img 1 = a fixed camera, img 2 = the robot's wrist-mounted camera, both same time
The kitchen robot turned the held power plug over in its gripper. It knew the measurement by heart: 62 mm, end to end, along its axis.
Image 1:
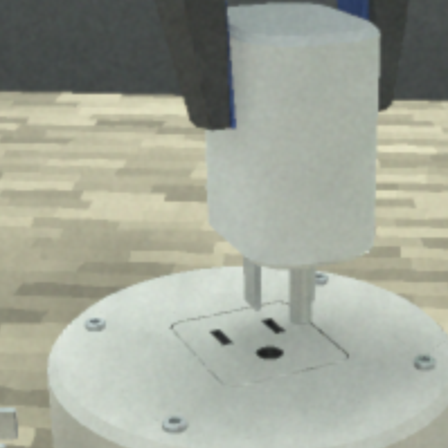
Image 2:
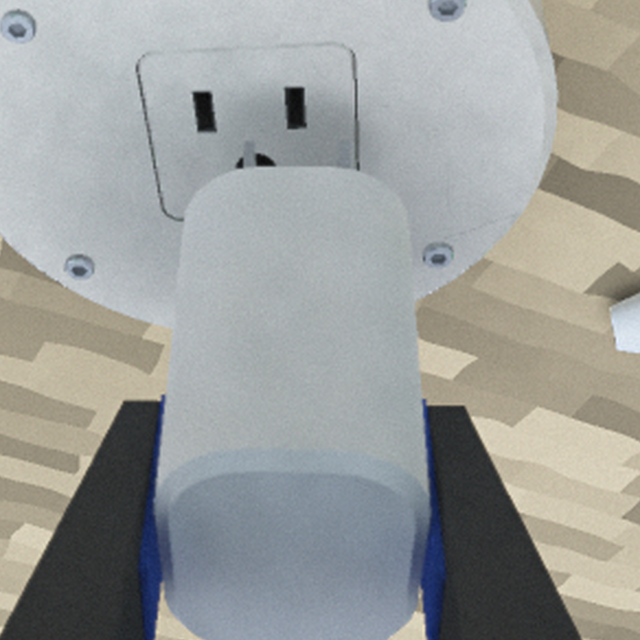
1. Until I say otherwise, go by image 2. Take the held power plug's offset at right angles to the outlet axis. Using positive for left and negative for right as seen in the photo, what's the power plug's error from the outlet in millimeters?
-6.4 mm
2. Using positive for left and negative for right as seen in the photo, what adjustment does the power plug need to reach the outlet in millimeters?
+6.4 mm
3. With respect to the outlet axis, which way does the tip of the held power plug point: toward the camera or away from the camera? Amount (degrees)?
away, 2°
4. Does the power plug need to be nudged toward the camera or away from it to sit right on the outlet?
Toward it
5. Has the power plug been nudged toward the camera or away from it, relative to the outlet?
Away from it
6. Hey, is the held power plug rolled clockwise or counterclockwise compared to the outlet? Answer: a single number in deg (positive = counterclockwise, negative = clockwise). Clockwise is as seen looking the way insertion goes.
-4
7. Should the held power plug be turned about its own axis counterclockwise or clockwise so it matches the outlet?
counterclockwise
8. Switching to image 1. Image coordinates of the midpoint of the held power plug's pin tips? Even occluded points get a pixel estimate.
(289, 310)
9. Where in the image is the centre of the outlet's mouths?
(257, 341)
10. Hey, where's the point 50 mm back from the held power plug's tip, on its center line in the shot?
(289, 80)
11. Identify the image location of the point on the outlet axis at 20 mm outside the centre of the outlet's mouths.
(258, 256)
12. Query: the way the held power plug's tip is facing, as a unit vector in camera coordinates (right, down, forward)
[0.01, 0.93, 0.37]
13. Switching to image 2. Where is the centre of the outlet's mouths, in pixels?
(252, 138)
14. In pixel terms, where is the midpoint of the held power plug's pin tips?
(296, 186)
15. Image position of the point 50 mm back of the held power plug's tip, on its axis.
(292, 476)
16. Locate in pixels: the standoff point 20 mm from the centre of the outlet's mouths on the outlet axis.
(248, 238)
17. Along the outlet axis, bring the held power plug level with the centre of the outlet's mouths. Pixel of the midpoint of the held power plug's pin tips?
(297, 151)
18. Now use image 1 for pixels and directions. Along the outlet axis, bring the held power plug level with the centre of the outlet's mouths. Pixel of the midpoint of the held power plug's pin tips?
(288, 340)
